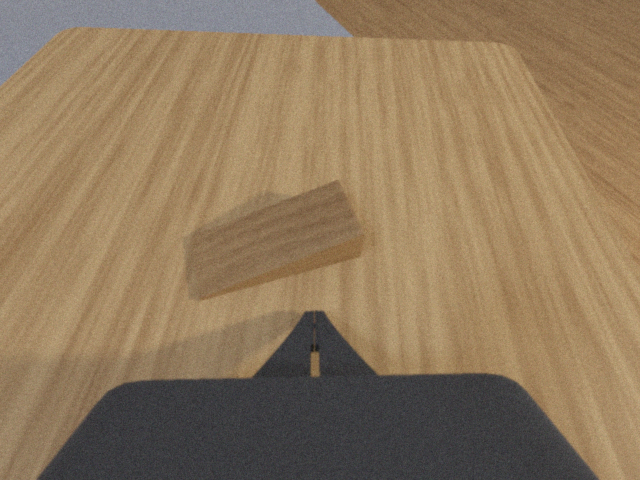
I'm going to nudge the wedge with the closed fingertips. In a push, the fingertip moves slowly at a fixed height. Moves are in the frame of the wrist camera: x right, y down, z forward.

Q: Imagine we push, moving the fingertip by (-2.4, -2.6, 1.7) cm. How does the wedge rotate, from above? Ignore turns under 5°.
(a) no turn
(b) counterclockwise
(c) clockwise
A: c

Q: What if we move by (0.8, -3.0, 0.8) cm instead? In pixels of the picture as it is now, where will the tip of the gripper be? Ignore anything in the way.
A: (329, 250)

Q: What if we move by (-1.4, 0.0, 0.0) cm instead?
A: (284, 313)

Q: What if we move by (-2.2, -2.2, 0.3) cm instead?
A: (269, 268)

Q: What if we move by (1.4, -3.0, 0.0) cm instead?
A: (343, 252)
